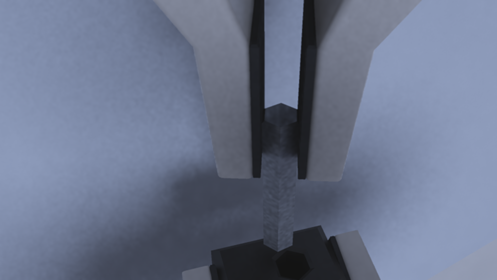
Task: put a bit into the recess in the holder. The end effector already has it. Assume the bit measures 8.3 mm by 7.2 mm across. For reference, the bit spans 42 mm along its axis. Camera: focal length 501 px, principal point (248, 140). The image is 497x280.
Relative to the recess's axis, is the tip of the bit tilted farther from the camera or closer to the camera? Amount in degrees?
1° farther
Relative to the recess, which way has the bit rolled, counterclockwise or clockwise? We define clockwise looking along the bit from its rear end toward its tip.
clockwise
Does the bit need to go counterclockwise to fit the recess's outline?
Yes
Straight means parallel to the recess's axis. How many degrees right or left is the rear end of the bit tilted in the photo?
2° left.
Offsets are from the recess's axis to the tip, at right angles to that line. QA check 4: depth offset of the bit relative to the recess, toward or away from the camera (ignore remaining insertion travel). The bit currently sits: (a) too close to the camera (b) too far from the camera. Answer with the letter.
b
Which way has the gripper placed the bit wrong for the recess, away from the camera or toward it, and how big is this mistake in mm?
Away from the camera, 4 mm.
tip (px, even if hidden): (278, 238)
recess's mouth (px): (292, 262)
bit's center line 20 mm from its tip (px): (279, 187)
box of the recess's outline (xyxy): [276, 248, 309, 277]
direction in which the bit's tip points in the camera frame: [0.03, 0.71, 0.70]
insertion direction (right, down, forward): [0.00, 0.72, 0.69]
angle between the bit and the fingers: 0°
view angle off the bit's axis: 34°
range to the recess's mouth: 13.1 cm
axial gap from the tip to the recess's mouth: 5 mm
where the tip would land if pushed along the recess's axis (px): (277, 249)
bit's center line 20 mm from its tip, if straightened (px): (282, 186)
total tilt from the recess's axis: 2°
